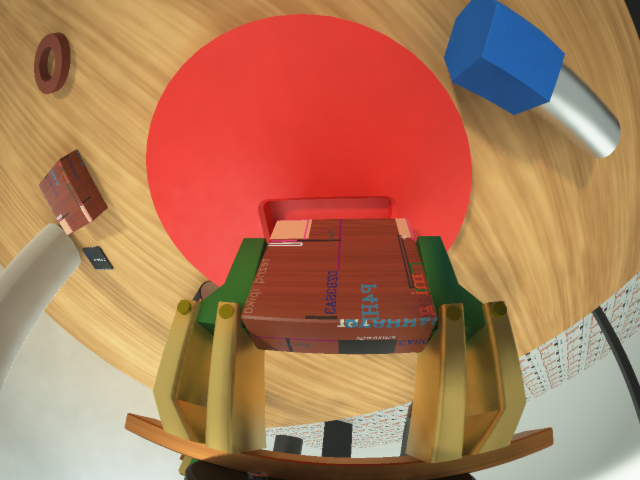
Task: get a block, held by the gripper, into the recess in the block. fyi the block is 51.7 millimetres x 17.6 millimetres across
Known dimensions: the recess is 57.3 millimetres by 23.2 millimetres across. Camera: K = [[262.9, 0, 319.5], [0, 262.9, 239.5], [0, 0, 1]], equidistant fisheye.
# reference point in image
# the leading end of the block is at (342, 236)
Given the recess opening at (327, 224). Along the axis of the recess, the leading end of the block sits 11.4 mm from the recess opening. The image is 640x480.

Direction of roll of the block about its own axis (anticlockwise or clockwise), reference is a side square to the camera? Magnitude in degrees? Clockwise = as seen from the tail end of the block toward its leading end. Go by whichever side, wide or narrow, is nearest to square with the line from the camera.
anticlockwise, 3 deg
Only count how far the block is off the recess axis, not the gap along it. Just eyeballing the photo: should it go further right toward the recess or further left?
It should go further left.
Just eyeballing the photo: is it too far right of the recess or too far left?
It's too far right.
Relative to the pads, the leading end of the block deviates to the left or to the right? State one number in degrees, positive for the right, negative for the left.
0
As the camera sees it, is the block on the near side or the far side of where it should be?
the near side
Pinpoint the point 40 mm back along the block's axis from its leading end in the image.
(339, 317)
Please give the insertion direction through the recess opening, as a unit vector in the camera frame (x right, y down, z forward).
[0.09, -0.60, 0.80]
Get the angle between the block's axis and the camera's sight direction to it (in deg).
36 deg
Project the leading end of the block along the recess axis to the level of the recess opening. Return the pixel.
(342, 221)
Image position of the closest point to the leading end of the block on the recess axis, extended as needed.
(325, 239)
